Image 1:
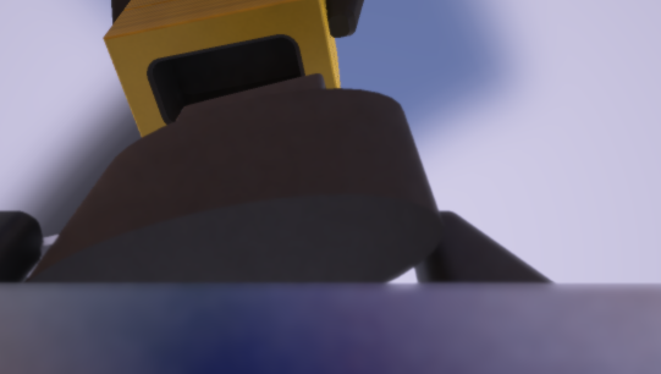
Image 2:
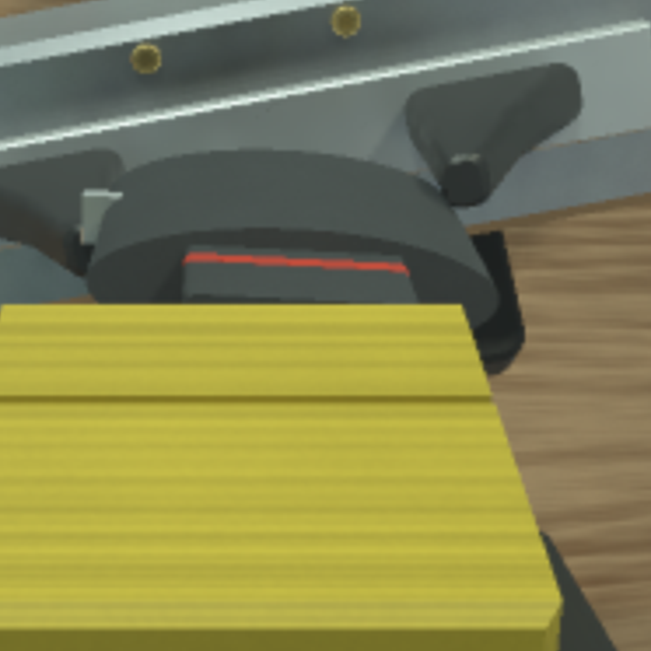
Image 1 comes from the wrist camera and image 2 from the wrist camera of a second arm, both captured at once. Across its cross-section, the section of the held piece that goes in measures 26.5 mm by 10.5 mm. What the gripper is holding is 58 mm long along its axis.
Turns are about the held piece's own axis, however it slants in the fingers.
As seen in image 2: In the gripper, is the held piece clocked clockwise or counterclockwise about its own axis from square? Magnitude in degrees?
Clockwise, 13.7 degrees
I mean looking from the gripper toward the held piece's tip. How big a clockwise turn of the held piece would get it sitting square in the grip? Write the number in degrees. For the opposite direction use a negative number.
+13.7
